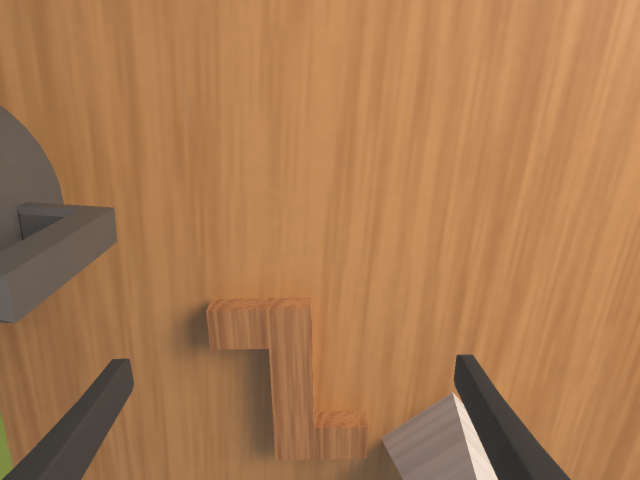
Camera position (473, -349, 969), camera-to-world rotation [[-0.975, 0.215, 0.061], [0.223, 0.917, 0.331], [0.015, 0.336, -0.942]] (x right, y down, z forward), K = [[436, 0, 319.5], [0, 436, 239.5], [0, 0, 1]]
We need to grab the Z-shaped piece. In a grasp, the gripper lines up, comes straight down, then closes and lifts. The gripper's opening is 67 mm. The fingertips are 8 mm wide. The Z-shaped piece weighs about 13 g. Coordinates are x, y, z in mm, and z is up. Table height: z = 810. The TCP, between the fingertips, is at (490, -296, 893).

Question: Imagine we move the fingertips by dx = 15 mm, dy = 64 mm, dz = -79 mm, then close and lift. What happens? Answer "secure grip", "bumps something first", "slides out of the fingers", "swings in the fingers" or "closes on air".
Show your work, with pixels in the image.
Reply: Open fingertips: (225, 385) and (381, 383)
Their height above the table: 5 mm
Way in: clear.
The fingers overlap it by 6 mm from their tips.
Width at the pads: 17 mm
Once gripped, the pads press on it head-on.
Weight: about 13 g
Center of mass: (292, 382), 2 mm horizontally from the middle of where it's gripped
The pads can hold that.
Answer: secure grip
